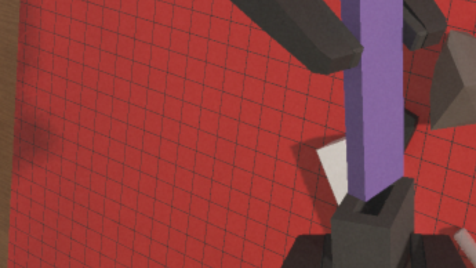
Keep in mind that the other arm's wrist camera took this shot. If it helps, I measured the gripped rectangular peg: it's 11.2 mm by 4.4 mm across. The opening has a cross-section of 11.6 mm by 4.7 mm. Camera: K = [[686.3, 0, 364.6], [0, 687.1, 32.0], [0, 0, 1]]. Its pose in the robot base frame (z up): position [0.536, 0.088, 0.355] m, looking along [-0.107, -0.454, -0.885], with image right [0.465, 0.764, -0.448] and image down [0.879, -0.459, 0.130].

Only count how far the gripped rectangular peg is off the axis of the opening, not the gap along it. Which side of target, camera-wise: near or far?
Near.

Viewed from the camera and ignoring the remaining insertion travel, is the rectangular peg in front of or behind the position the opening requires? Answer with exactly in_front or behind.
in_front

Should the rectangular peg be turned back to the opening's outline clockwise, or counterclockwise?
counterclockwise

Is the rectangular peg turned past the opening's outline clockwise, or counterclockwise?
clockwise

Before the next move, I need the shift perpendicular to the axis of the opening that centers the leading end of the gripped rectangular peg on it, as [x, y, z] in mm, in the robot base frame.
[-2.1, -1.7, -4.3]

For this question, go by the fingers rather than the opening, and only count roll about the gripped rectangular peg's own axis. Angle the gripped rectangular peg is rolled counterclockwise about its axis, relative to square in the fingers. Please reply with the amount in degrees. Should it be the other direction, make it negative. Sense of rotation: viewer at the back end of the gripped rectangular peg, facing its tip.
+10

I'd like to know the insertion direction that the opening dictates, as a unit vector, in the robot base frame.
[0.81, -0.56, -0.17]

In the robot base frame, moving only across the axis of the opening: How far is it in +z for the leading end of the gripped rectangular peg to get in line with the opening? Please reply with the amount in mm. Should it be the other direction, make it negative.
-4

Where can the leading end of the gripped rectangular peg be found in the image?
(376, 184)

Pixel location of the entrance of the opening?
(374, 197)

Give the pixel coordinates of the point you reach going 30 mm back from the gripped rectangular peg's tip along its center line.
(373, 37)

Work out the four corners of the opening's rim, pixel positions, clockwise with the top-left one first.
(371, 181), (393, 184), (377, 215), (354, 211)

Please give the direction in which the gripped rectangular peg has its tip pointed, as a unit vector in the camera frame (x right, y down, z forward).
[0.02, 0.93, 0.36]

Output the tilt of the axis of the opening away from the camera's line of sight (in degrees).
58°

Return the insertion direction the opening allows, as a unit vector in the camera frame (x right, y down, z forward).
[0.02, 0.95, 0.32]

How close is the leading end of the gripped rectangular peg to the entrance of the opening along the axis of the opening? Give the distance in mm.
6 mm

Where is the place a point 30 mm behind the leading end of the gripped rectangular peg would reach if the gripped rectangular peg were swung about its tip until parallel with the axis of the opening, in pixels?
(373, 35)

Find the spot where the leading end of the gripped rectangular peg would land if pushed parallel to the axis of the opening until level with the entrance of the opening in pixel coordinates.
(376, 211)
